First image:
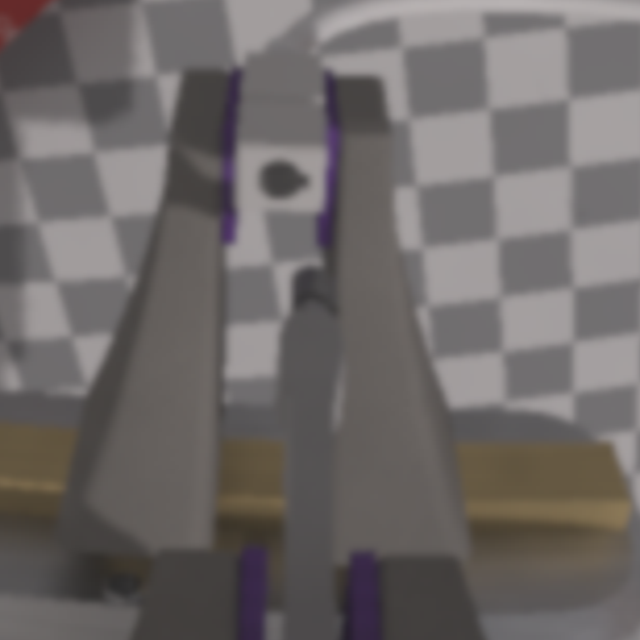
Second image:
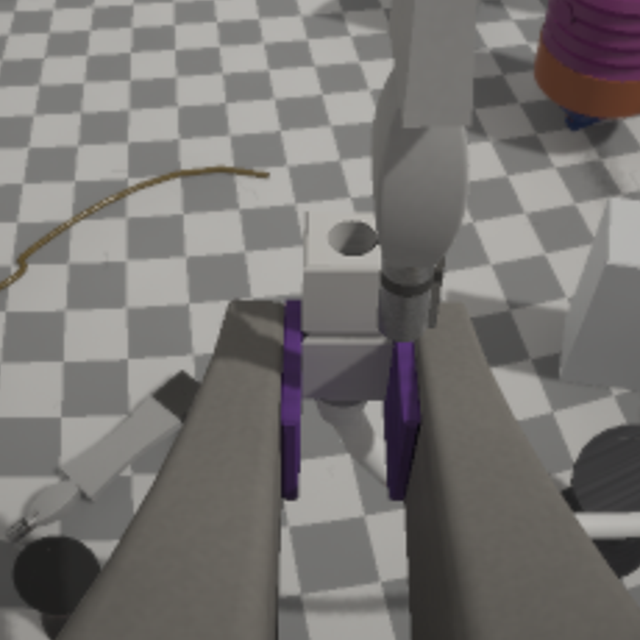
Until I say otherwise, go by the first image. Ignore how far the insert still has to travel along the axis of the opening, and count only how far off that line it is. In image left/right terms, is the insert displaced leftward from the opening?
No
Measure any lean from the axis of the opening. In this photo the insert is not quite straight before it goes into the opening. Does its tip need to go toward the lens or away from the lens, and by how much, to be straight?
Toward the lens, 3°
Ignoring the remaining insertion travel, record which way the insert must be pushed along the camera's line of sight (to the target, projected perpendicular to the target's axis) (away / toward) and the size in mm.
Toward, 11.3 mm
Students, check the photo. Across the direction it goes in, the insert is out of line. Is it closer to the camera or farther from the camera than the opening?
Farther
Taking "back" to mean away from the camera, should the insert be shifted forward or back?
forward
